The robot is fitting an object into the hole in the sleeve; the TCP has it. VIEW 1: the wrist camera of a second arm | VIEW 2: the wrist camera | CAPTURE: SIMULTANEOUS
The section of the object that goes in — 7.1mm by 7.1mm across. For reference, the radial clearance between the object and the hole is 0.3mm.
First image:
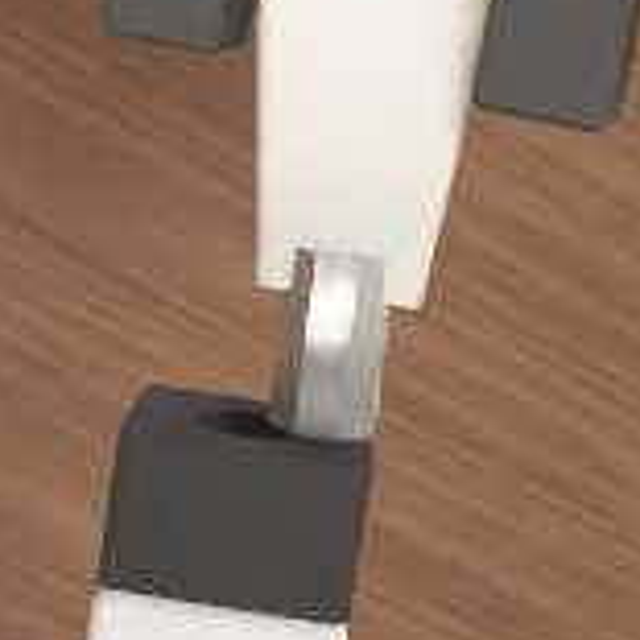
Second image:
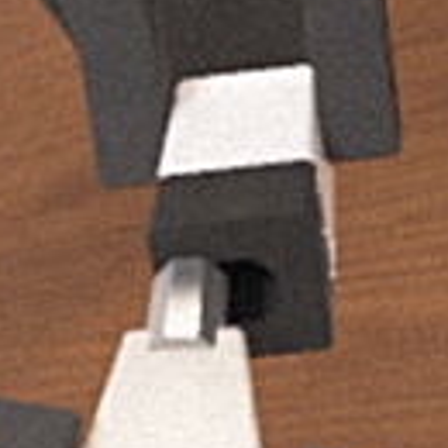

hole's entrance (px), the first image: [252, 424]
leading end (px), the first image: [321, 427]
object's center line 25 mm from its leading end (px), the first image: [368, 66]
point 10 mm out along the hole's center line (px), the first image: [274, 284]
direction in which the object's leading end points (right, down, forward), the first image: [-0.13, 0.99, 0.06]
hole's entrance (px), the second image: [241, 291]
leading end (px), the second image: [191, 287]
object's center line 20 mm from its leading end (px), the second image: [176, 424]
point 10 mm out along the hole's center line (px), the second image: [235, 354]
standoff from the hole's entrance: 0.9 mm
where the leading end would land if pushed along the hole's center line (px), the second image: [192, 281]
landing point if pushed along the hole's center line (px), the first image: [319, 441]
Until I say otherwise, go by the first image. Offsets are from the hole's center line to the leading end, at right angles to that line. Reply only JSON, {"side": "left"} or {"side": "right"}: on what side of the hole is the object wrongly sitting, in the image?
{"side": "right"}
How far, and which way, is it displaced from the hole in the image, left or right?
4.8 mm right
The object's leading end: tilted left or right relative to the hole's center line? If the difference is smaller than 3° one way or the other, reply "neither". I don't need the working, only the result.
neither
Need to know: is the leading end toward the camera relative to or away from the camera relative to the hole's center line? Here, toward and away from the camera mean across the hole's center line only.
toward
